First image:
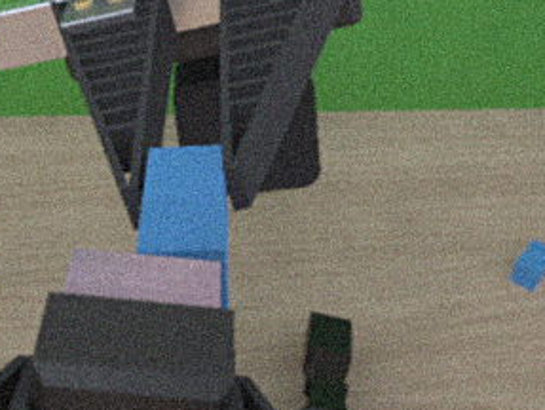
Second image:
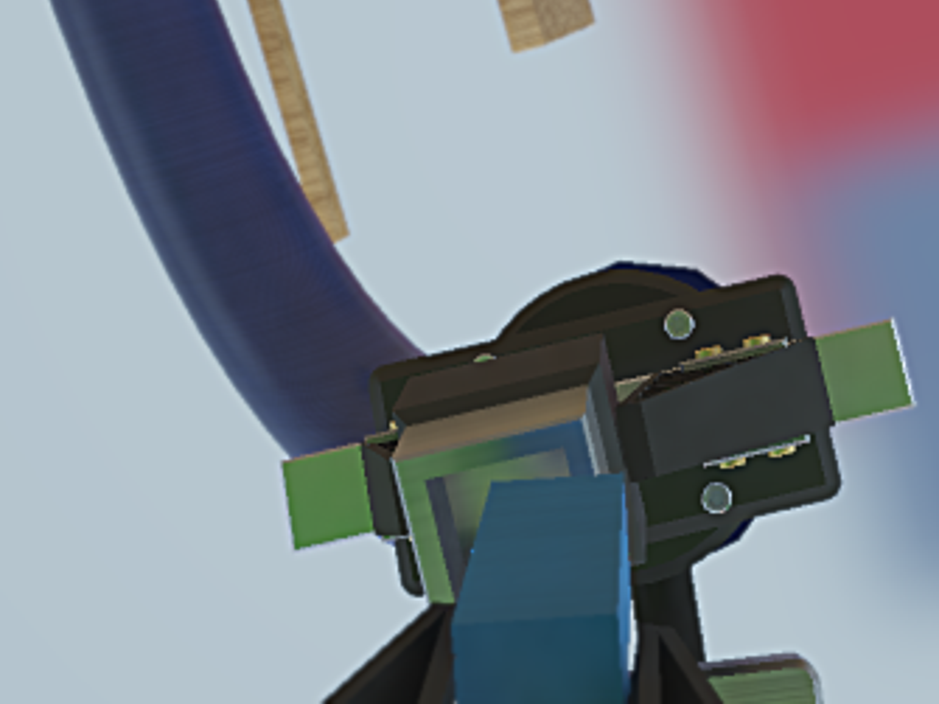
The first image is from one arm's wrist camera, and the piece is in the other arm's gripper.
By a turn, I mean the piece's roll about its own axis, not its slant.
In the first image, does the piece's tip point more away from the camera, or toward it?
Toward

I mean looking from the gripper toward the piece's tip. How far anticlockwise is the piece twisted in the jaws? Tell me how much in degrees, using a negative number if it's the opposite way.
11
